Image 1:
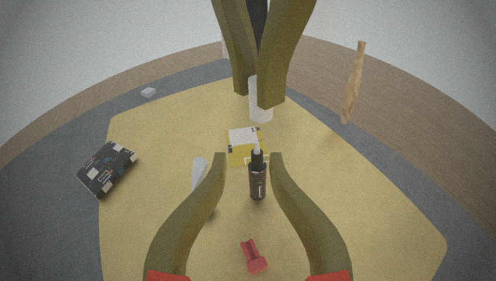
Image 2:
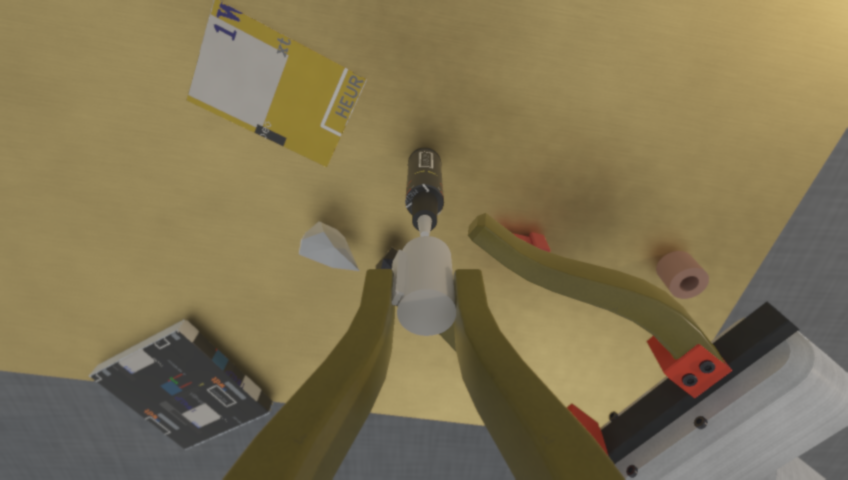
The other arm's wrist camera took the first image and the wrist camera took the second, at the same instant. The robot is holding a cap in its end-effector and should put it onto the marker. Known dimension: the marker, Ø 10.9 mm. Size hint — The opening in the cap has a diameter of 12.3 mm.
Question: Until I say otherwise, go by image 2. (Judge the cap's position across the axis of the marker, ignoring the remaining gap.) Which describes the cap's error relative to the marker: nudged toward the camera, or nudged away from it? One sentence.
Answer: It's nudged toward the camera.

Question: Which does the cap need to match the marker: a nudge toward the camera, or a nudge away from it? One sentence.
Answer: It needs a nudge away from the camera.

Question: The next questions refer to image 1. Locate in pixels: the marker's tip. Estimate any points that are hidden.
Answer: x=256, y=142

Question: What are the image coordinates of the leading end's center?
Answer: x=261, y=116

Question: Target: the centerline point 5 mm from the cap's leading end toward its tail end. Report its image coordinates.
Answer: x=261, y=110

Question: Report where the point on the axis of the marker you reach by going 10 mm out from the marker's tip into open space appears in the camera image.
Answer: x=256, y=131

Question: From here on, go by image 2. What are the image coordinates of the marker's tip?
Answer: x=424, y=235

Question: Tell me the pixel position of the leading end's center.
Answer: x=426, y=257

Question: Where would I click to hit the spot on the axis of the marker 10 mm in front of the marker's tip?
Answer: x=424, y=249

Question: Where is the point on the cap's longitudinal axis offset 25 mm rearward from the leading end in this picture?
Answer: x=426, y=305

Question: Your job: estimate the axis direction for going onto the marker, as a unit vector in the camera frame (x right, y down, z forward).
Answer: [0.00, -0.50, 0.86]

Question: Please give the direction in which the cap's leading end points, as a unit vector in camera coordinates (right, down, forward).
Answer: [0.00, -0.50, 0.86]

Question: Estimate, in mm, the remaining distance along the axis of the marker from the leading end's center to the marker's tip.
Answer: 21.9 mm

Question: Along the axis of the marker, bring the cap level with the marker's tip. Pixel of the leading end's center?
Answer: x=425, y=224

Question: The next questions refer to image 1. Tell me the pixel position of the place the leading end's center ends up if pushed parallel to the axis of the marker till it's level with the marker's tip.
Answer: x=261, y=139

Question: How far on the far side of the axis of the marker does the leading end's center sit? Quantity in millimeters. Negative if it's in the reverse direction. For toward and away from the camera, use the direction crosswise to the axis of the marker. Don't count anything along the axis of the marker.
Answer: 2.4
